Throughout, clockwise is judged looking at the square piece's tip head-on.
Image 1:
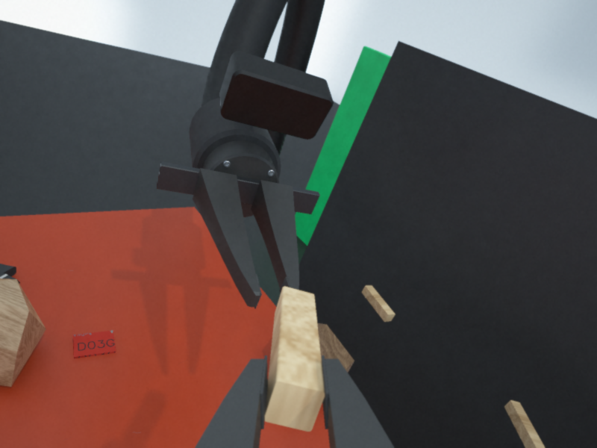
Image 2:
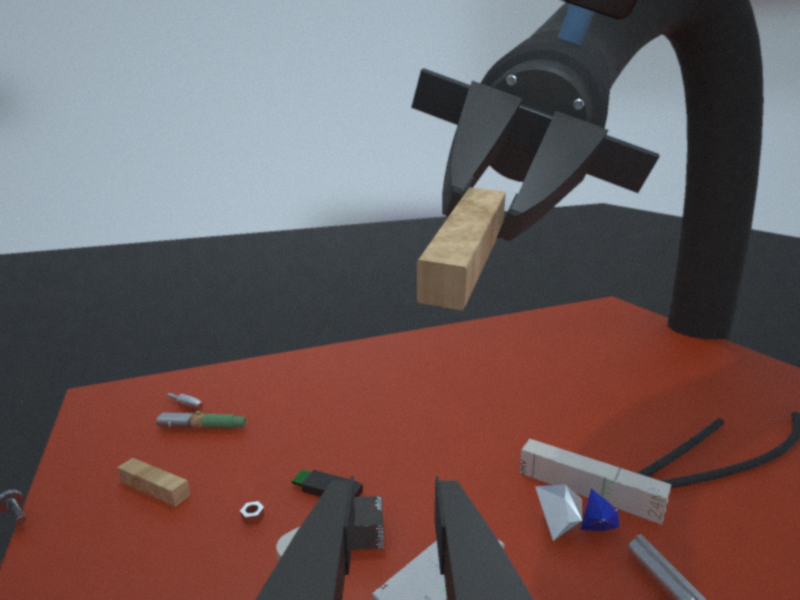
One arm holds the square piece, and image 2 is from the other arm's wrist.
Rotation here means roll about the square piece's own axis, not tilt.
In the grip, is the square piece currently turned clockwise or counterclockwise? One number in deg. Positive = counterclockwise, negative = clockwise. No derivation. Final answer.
16

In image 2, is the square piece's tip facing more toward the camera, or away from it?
Toward
